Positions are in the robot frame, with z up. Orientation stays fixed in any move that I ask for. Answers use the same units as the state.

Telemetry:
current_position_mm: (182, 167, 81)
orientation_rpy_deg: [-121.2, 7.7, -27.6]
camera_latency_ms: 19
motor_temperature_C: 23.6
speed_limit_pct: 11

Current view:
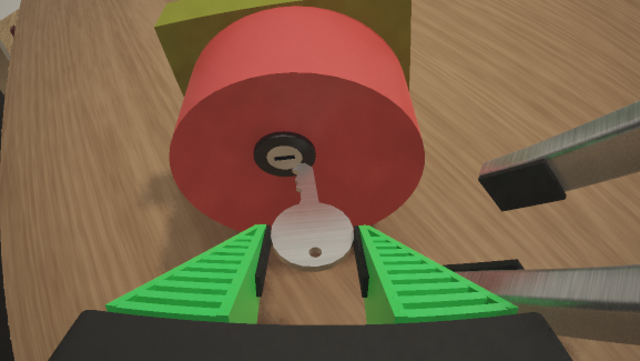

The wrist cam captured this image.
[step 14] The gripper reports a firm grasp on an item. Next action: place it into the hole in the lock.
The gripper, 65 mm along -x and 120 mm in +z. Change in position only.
(-65, 0, 120)
